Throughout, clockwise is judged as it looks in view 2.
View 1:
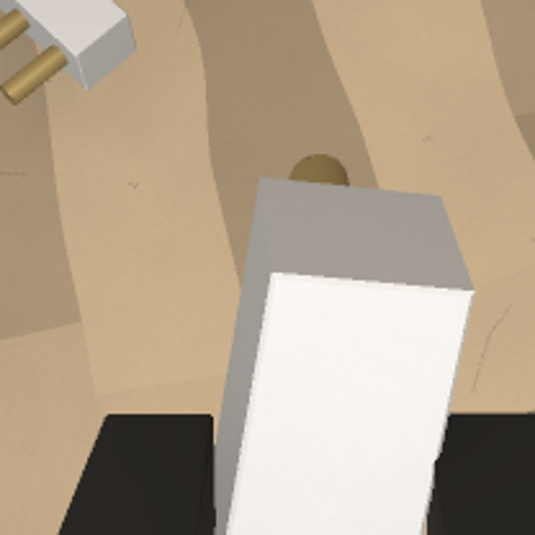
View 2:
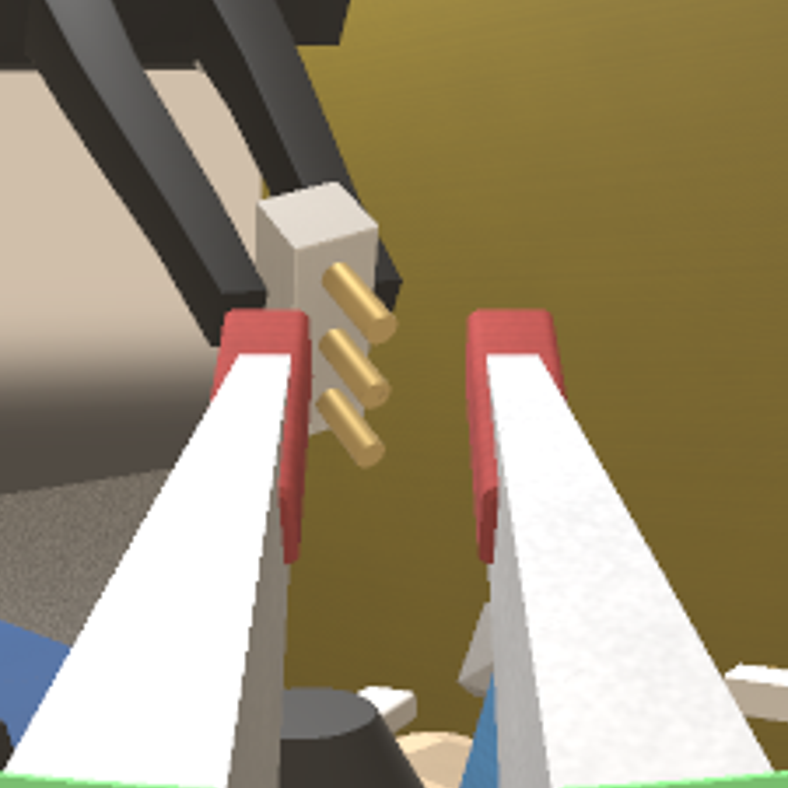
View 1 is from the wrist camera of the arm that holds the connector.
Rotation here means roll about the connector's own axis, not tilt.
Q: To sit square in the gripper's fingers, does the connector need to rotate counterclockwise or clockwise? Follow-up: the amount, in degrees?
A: 9.5° clockwise

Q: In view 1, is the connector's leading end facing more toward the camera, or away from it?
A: Away
